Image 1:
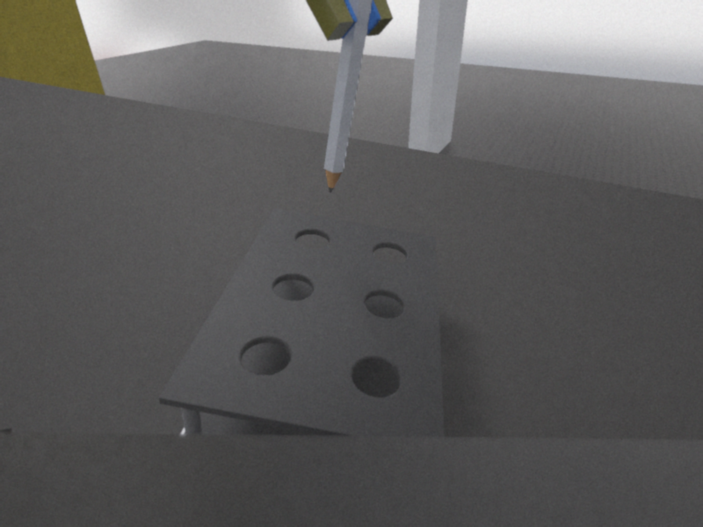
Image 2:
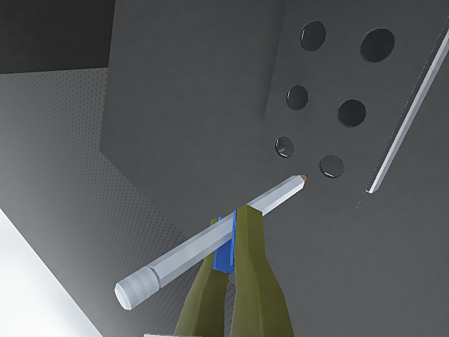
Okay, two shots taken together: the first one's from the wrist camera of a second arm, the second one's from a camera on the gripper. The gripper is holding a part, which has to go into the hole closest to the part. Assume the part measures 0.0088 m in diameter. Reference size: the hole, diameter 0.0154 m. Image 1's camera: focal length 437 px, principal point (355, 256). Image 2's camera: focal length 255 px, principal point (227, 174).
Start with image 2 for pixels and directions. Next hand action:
Swing the part's rear end 3° right, pivoting on its leading end. Shift the part 6 mm right. Then guide it straight in.
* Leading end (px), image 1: (330, 192)
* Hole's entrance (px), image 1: (312, 238)
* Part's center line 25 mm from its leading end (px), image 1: (339, 133)
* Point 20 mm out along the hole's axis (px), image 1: (316, 198)
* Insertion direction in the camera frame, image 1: [-0.13, 0.81, 0.57]
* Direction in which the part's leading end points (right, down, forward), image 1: [-0.17, 0.81, 0.56]
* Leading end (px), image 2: (306, 175)
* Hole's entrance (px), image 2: (330, 166)
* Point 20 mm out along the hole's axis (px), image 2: (318, 176)
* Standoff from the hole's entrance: 24 mm
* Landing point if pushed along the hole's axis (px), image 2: (322, 163)
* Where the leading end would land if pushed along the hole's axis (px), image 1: (325, 240)
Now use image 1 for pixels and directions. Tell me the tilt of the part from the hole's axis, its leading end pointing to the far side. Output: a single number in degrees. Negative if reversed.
0
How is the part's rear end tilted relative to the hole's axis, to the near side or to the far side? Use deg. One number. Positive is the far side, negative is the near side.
0
